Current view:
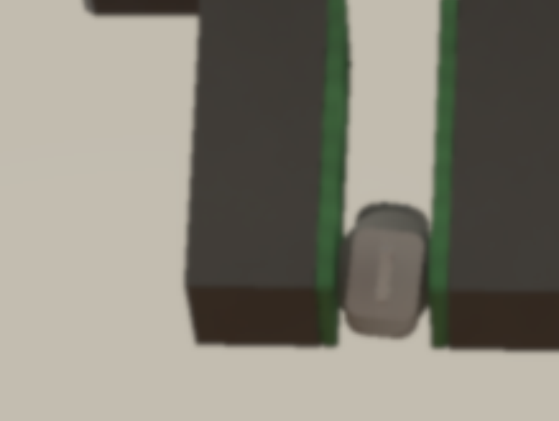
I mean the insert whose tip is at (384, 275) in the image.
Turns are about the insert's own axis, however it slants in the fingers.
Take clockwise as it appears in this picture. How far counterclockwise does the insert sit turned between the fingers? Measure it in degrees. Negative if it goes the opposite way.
-5
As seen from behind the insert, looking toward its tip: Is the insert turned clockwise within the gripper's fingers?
No
